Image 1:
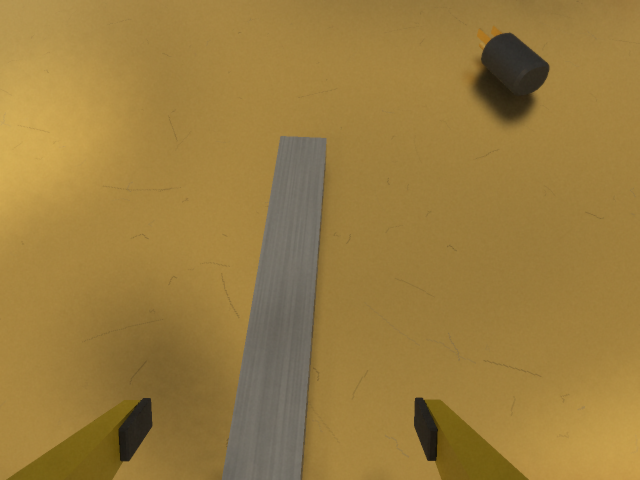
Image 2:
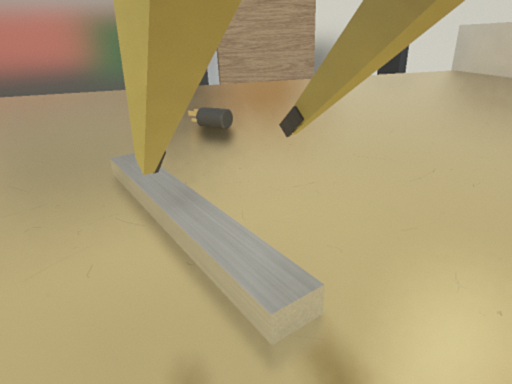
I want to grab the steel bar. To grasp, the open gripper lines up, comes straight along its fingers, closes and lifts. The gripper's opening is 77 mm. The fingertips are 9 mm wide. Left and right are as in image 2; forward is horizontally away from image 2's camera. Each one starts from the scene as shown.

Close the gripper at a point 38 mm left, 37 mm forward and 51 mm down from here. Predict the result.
It's held firmly, and lifts cleanly.

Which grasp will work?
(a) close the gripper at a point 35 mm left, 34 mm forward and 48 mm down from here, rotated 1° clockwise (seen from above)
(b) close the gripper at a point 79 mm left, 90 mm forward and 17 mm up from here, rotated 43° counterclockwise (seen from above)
(a)

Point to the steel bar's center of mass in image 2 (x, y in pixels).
(178, 208)

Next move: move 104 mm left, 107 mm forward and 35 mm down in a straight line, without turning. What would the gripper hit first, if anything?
Nothing

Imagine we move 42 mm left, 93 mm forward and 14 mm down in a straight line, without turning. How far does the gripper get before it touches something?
All the way

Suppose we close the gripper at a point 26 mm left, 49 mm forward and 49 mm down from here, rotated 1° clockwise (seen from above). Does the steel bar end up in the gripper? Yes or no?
Yes

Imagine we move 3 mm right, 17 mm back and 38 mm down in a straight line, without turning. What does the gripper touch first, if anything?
Nothing
